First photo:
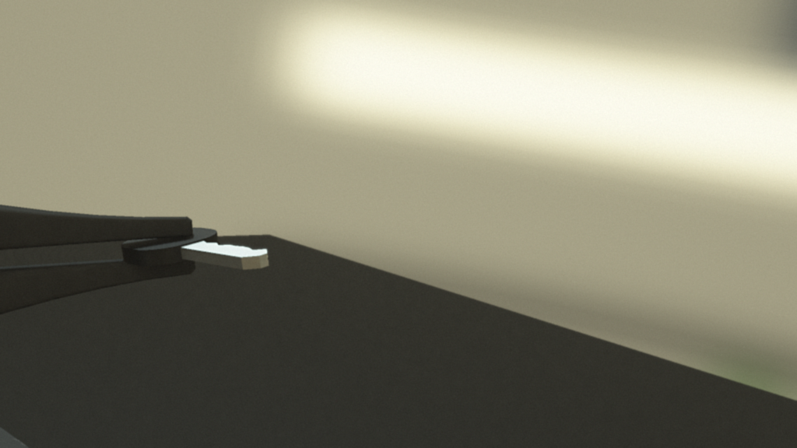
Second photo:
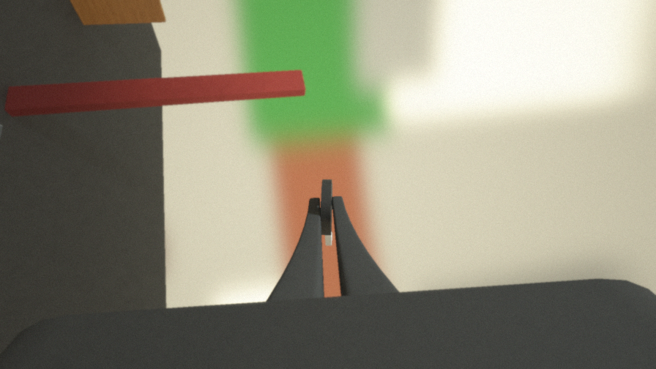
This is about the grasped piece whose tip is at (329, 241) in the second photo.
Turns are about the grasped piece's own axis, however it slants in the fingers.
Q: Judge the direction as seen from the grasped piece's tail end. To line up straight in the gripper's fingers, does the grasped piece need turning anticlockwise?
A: Yes
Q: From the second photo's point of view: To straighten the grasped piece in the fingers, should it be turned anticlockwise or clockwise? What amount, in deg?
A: Anticlockwise, 6 degrees
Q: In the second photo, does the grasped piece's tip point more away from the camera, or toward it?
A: Away
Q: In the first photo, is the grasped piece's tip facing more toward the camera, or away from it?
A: Toward
